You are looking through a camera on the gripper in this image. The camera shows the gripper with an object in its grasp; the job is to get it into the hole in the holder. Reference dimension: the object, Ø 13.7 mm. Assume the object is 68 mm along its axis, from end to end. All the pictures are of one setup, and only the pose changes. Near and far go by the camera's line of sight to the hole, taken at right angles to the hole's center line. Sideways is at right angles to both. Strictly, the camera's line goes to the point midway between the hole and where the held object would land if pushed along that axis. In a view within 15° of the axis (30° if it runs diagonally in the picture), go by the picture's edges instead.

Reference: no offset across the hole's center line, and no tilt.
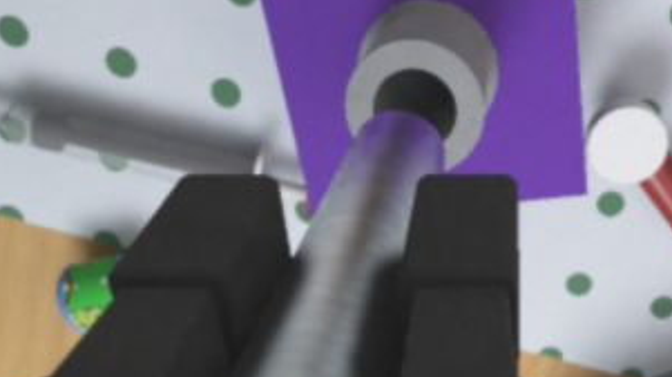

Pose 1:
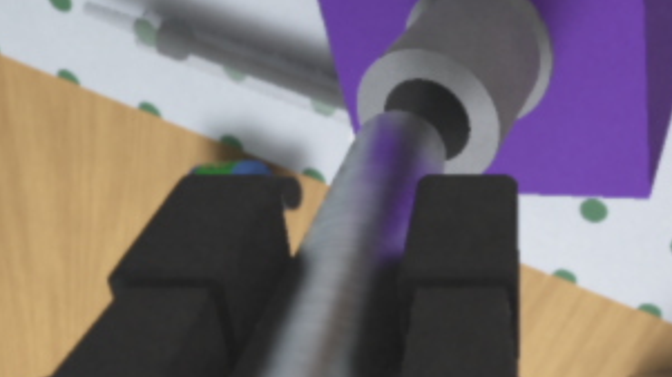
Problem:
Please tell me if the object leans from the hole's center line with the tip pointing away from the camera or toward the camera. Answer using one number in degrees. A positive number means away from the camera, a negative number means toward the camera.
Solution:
18

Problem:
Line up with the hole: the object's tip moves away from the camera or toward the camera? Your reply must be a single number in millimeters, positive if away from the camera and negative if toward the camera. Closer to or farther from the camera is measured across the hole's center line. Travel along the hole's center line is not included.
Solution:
0.2

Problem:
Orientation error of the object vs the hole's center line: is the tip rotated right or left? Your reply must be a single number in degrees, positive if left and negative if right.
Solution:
6
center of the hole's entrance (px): [426, 121]
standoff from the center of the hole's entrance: 11.5 mm

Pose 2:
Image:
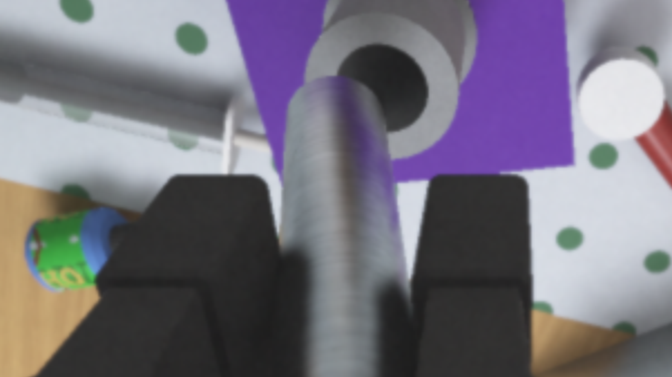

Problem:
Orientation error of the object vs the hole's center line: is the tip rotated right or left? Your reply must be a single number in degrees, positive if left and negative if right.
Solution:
11
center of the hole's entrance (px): [382, 89]
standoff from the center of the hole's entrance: 13.2 mm

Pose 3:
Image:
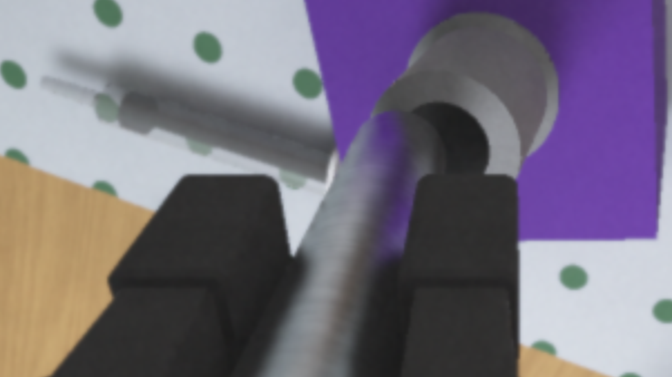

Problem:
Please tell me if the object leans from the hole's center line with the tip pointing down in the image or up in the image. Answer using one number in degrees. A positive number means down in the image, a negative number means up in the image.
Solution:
3

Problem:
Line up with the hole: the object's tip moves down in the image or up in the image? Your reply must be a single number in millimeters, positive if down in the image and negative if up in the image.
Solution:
0.3

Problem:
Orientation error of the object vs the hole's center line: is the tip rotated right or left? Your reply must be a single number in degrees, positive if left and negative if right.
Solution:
11
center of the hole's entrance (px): [443, 148]
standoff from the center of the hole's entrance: 4.9 mm

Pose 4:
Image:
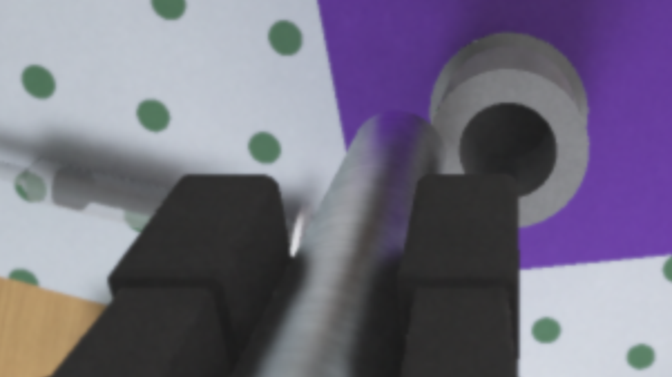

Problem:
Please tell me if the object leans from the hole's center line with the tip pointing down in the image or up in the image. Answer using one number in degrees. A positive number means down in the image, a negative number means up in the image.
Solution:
-5

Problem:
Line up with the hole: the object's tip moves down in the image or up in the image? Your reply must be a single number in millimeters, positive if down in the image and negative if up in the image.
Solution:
-0.5

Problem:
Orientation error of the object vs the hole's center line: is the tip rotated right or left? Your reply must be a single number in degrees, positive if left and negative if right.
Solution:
0
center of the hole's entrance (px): [508, 151]

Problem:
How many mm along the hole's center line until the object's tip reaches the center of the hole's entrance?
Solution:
Unclear when looking along the axis: roughly 0 to 4 mm. A side view would help.

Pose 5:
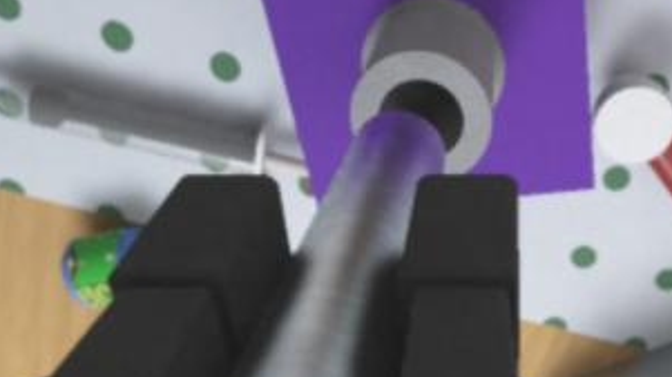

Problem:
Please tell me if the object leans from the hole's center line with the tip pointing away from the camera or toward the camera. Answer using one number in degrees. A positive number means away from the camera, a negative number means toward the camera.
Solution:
5

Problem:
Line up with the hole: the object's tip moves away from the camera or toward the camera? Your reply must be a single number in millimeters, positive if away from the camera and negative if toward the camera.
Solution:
2.1

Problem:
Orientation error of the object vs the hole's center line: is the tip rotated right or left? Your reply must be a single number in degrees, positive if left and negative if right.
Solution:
-1
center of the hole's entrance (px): [421, 120]
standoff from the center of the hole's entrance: 19.7 mm

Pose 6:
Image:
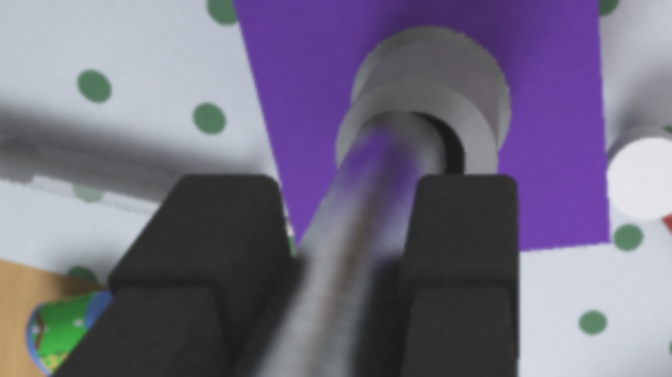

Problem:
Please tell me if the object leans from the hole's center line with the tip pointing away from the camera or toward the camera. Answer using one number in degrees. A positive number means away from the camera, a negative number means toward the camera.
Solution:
0

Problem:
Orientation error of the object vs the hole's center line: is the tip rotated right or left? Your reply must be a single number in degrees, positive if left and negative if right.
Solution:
0
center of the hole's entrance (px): [416, 160]
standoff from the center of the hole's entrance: 0.2 mm

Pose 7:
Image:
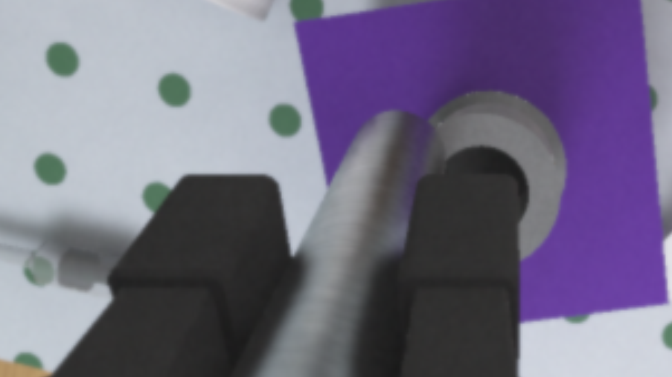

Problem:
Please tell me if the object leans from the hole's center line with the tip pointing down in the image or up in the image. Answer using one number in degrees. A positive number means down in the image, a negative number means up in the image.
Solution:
-13

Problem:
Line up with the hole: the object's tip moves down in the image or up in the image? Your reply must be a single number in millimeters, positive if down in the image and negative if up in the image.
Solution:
5.8

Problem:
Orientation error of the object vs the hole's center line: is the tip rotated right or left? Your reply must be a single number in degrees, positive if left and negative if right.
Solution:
1
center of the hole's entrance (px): [481, 194]

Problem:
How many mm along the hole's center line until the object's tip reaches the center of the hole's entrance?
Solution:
Unclear when looking along the axis: roughly 0 to 5 mm. A side view would help.
